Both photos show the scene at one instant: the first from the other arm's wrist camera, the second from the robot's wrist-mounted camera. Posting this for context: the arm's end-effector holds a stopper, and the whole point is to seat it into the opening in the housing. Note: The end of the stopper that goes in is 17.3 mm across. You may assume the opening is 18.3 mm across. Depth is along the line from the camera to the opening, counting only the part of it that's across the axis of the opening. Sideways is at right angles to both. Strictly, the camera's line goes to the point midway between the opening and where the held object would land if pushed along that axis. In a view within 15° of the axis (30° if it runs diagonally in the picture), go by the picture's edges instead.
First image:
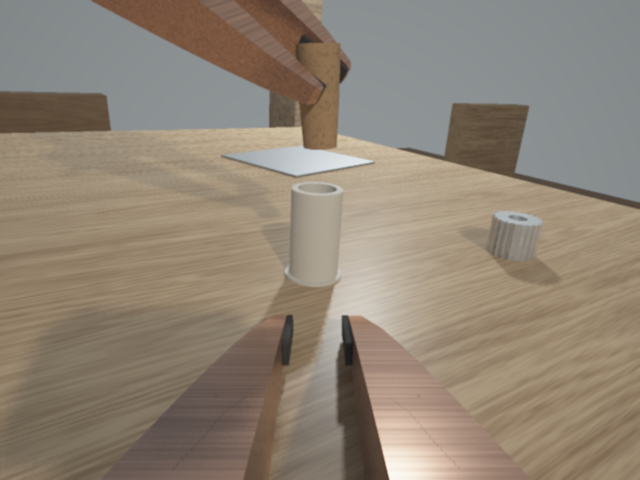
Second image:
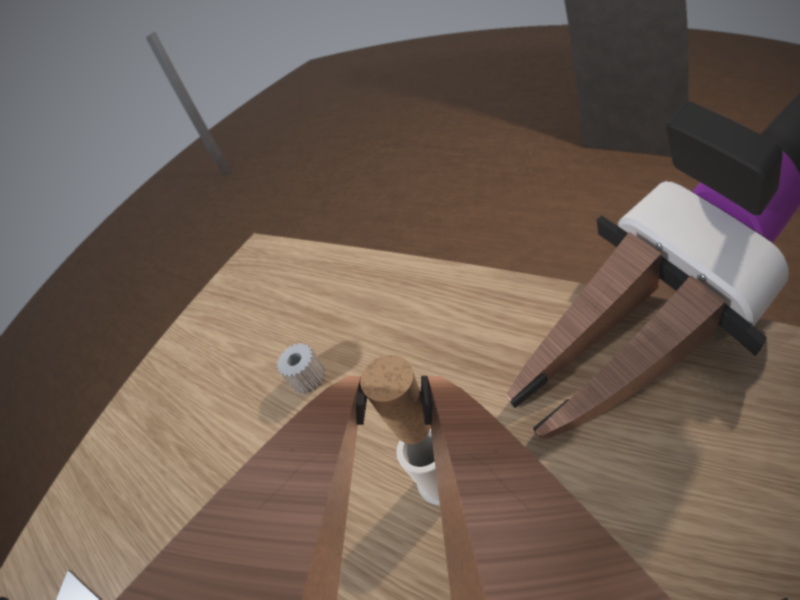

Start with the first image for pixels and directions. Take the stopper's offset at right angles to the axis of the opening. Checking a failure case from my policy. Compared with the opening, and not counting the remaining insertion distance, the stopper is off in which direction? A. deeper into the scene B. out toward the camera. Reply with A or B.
B
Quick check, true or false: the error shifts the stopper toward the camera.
True
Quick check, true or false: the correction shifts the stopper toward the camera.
False
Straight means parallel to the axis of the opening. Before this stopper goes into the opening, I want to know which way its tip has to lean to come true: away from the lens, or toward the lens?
Toward the lens
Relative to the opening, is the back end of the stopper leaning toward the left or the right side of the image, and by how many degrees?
Toward the left side, 4 degrees
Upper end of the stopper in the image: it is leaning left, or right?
left
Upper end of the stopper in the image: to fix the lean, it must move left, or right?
right
